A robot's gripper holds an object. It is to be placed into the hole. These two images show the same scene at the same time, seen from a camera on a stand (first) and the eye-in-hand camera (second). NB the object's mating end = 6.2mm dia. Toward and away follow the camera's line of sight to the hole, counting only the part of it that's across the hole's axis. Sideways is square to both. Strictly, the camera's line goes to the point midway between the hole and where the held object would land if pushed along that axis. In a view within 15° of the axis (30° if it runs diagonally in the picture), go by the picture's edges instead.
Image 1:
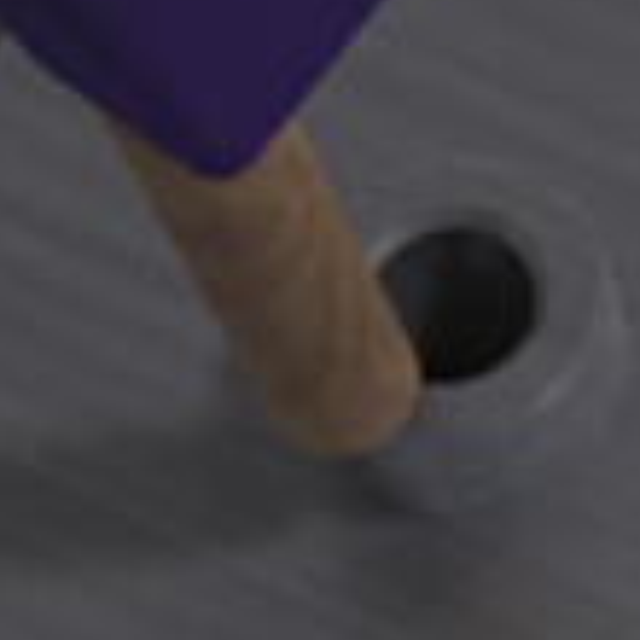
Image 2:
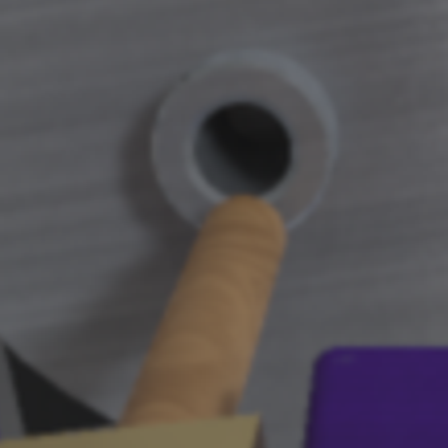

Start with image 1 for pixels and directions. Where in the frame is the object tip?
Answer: [343, 387]
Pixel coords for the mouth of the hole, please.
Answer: [445, 297]
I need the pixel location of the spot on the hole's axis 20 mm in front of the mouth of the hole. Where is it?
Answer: [347, 46]
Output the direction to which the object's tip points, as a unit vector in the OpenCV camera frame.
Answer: [0.10, 0.54, 0.83]
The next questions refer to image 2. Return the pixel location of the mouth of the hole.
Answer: [242, 152]
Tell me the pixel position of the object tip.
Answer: [244, 236]
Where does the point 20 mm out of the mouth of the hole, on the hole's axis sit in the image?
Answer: [212, 208]
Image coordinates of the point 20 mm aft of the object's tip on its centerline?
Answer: [215, 315]
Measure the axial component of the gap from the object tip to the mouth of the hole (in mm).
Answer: 1.7
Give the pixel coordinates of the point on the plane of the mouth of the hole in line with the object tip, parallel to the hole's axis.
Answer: [246, 231]
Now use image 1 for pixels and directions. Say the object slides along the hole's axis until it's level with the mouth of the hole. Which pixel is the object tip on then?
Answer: [351, 405]
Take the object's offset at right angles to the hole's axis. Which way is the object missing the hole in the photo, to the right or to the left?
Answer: It's missing it to the left.
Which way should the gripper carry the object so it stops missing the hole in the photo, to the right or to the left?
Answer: It should carry it to the right.
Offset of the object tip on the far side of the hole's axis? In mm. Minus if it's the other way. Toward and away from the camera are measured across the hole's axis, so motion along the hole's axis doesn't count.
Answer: -2.9
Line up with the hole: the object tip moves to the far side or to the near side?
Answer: far side
